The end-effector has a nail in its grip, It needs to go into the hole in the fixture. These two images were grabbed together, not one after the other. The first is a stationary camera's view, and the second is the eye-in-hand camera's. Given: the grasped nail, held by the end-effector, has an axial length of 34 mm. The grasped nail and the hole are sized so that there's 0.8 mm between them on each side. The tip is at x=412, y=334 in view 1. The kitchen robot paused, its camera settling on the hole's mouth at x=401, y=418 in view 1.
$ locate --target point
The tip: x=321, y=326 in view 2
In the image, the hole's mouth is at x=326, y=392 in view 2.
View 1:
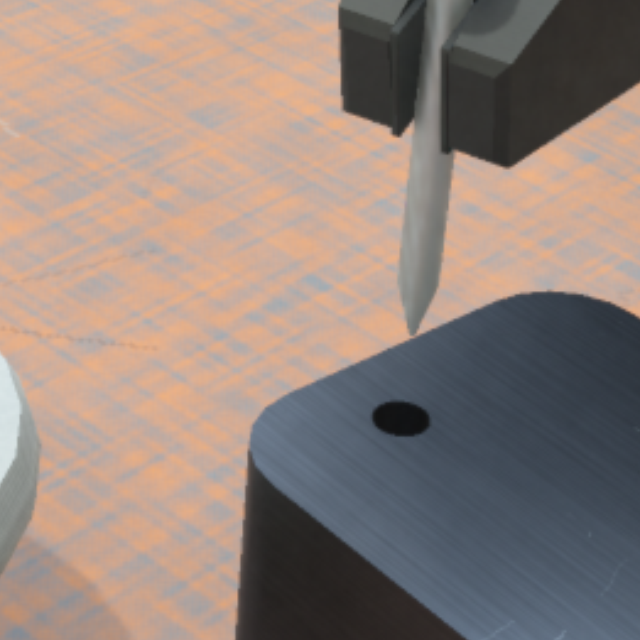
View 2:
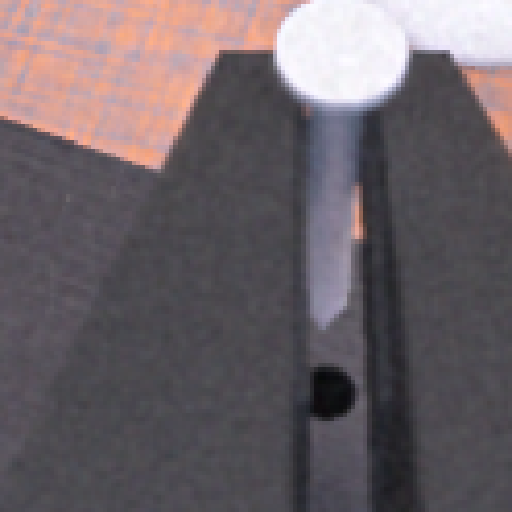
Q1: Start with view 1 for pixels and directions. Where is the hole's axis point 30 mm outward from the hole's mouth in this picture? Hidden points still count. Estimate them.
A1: x=437, y=94
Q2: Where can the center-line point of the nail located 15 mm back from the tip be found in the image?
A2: x=430, y=170
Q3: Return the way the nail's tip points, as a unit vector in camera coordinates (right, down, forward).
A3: [-0.07, 0.83, 0.55]
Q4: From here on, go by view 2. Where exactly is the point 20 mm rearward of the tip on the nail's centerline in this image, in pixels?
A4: x=331, y=183
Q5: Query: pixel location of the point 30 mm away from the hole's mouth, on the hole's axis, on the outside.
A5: x=342, y=192
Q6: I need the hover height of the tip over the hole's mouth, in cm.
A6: 0.92
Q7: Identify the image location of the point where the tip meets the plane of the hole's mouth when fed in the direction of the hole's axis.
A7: x=318, y=379
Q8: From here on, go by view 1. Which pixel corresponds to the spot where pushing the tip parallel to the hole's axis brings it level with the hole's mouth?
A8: x=401, y=428
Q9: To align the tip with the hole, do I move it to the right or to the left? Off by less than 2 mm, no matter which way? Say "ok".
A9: ok
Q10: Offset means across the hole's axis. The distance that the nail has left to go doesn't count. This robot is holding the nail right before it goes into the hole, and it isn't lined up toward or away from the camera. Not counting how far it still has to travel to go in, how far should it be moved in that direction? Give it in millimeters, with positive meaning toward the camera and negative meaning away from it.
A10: -1.3 mm
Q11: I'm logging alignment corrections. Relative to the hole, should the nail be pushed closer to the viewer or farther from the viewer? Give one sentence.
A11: It should be pushed farther from the viewer.
